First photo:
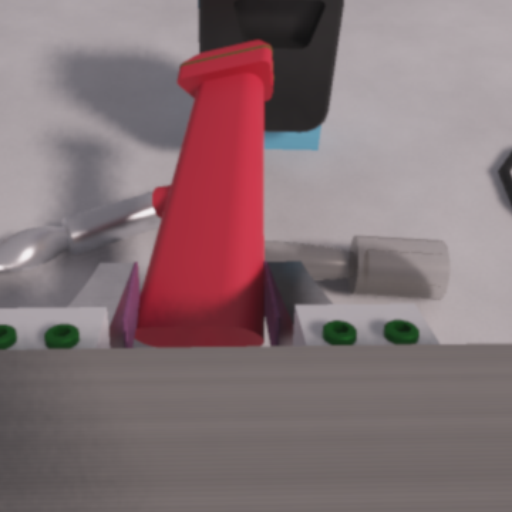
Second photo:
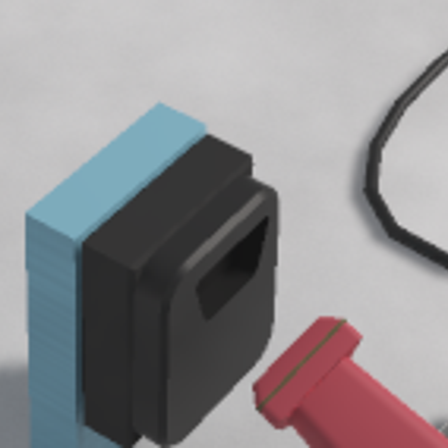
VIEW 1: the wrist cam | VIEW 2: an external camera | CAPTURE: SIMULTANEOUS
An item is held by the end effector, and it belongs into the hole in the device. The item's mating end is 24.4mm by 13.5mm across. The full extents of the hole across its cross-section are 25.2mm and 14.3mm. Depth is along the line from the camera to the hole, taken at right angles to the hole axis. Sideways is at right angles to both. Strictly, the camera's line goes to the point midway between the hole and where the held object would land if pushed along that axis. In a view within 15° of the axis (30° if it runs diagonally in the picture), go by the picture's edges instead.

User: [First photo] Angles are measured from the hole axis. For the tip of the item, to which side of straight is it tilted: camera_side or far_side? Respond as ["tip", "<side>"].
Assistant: ["tip", "camera_side"]
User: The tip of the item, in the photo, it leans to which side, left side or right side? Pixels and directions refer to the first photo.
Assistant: right
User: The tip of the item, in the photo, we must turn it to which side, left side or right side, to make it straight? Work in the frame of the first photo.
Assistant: left
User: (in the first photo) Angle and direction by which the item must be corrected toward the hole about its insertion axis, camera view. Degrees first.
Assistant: 22° clockwise
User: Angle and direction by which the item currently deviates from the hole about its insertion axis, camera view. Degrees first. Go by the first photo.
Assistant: 22° counterclockwise
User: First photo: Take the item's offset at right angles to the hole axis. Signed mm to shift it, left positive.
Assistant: -12 mm
